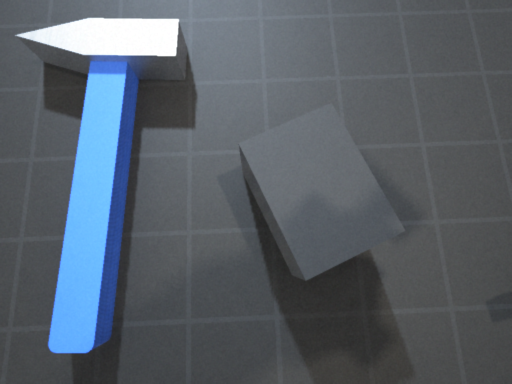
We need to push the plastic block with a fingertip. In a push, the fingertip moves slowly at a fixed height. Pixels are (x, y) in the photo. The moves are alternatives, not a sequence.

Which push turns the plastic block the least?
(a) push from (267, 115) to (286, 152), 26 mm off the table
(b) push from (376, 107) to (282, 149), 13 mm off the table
(a)

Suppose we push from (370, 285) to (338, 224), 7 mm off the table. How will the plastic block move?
It slides, and turns counterclockwise by about 20° (seen from above).

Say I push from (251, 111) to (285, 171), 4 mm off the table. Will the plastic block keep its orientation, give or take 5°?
Yes

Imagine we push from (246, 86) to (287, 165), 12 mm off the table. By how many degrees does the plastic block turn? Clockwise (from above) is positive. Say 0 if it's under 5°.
0

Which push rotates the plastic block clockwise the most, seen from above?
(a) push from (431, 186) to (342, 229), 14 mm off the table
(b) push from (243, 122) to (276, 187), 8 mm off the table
(a)

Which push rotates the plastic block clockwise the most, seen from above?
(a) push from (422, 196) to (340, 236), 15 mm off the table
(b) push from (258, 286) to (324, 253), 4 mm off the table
(a)
